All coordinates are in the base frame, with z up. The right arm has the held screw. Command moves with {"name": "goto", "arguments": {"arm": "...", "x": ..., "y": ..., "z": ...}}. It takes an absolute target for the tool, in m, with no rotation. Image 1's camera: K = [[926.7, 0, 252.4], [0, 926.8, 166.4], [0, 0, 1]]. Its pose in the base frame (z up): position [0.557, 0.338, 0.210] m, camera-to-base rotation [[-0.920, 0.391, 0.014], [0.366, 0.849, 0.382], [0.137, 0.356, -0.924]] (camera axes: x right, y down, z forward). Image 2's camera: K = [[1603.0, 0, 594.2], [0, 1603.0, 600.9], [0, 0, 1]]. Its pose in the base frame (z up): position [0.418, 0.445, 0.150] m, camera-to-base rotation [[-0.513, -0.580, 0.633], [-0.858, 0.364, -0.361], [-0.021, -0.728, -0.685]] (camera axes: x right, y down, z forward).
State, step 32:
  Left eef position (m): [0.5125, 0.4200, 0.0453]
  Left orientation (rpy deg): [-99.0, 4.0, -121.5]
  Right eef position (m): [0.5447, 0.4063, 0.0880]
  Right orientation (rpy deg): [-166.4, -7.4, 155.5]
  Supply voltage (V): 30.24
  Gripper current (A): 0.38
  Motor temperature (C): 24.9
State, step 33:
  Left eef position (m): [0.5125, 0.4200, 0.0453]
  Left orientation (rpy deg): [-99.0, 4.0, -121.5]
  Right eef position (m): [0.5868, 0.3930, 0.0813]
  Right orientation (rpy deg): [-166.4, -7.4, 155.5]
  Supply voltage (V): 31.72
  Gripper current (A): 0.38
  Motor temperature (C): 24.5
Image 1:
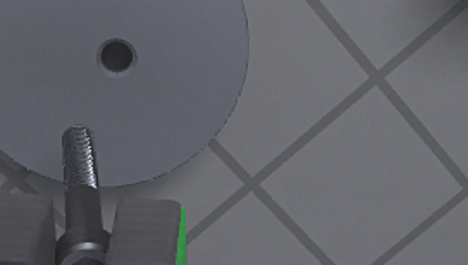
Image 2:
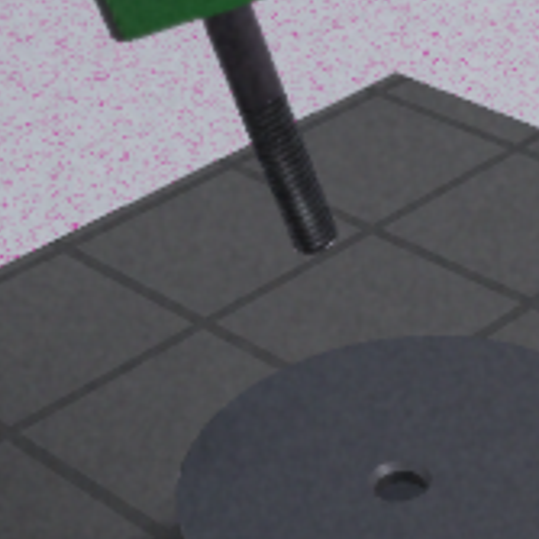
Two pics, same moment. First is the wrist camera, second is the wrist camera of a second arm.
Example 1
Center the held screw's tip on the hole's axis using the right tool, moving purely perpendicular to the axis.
{"name": "goto", "arguments": {"arm": "right", "x": 0.5777, "y": 0.3899, "z": 0.0813}}
